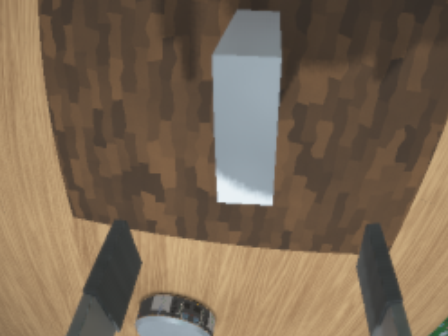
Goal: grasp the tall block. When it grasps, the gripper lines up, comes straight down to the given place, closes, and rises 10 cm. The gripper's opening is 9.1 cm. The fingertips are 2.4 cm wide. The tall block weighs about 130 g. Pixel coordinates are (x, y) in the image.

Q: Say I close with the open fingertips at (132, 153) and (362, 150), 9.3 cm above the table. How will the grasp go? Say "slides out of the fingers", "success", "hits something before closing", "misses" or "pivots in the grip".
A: misses
